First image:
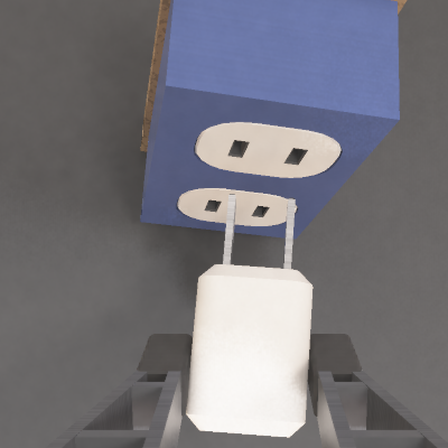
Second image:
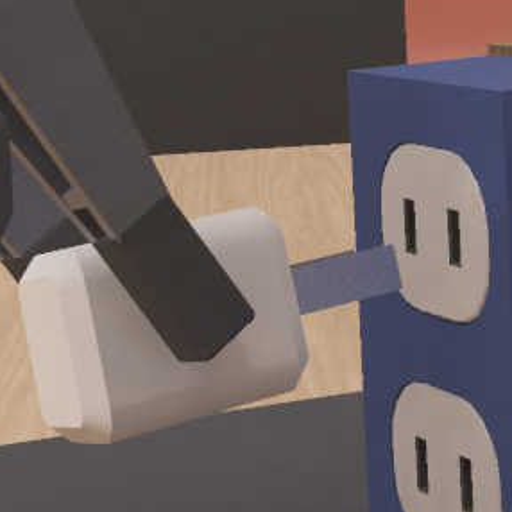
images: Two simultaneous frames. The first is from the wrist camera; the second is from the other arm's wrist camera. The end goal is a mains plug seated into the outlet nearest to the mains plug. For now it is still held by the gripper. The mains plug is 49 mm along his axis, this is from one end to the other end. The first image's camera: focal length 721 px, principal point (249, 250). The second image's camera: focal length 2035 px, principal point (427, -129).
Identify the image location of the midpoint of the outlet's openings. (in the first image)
(267, 152)
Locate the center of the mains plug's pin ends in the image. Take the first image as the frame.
(262, 199)
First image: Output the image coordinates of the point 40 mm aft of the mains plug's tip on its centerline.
(248, 386)
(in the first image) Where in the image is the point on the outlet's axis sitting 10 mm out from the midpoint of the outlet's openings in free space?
(265, 196)
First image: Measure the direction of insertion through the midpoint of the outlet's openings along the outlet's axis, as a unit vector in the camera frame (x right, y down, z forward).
[0.05, -0.95, 0.30]
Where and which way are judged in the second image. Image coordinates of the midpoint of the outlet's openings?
(431, 232)
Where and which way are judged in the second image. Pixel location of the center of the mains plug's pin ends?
(377, 268)
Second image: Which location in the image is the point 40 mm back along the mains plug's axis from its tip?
(114, 335)
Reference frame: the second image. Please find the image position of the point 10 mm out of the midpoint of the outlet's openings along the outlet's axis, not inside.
(371, 241)
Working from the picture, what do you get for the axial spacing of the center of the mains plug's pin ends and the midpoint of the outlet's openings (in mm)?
9 mm
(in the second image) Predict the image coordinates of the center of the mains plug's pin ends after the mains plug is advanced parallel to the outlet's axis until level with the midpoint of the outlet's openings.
(433, 259)
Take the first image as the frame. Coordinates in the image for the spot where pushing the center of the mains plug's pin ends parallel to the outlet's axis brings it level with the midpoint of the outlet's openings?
(263, 160)
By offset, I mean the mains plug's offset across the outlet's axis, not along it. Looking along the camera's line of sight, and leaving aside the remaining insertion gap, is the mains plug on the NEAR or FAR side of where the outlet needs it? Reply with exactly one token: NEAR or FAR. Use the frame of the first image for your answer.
FAR
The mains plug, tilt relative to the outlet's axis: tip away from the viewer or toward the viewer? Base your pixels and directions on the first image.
toward
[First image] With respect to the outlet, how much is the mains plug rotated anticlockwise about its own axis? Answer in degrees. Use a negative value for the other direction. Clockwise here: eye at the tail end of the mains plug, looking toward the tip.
12
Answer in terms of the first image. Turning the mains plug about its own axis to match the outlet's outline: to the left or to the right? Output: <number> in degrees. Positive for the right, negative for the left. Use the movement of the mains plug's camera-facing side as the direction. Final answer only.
12
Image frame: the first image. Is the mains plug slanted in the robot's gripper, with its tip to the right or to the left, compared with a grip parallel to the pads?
right
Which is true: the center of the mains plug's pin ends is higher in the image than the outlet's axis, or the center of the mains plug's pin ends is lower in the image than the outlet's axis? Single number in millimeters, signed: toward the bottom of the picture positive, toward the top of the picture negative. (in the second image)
4
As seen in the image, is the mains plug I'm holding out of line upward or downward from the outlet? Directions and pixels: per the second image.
downward
